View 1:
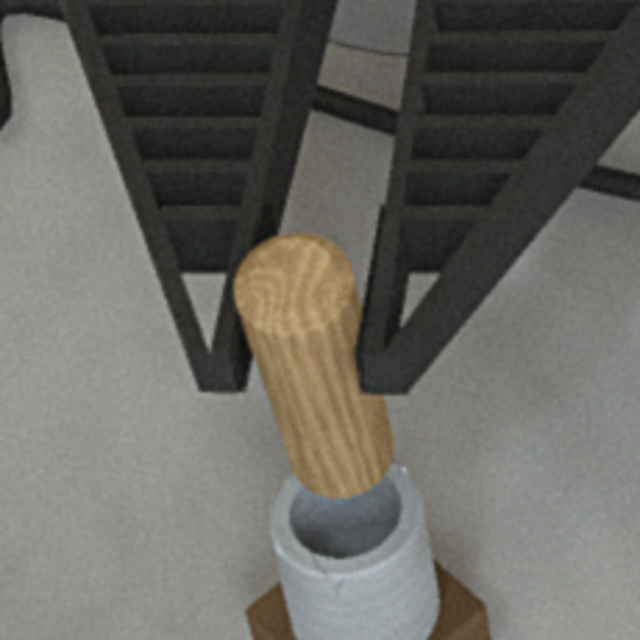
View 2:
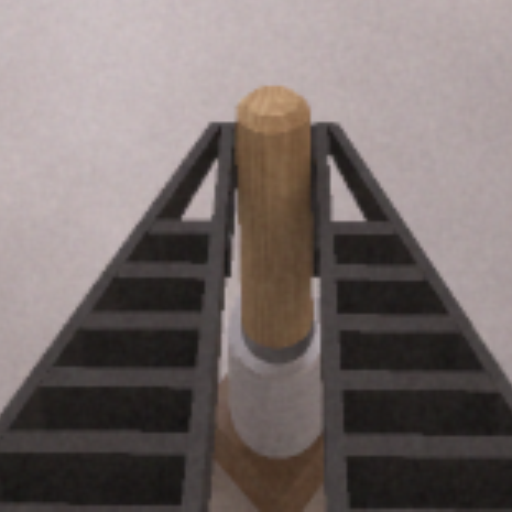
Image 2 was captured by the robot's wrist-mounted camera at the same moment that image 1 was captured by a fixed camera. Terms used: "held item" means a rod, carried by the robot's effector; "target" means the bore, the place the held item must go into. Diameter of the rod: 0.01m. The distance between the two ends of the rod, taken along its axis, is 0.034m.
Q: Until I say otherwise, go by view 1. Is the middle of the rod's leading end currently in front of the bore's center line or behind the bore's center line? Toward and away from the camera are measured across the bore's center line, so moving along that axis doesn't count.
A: behind
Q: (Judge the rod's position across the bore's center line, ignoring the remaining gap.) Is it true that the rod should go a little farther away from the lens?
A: No
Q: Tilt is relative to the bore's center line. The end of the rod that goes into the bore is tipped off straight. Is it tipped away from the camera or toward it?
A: away
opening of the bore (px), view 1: (345,511)
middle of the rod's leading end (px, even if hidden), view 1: (343,455)
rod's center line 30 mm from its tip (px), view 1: (297,296)
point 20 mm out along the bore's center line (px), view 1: (318,376)
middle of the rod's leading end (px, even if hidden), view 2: (277,325)
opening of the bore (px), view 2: (278,325)
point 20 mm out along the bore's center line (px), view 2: (276,220)
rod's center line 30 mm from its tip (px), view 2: (273,125)
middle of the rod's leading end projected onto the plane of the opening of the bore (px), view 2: (277,347)
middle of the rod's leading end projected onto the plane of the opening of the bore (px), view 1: (349,484)
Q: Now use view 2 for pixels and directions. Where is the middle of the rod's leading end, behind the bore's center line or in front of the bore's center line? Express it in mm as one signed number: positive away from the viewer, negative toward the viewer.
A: -3
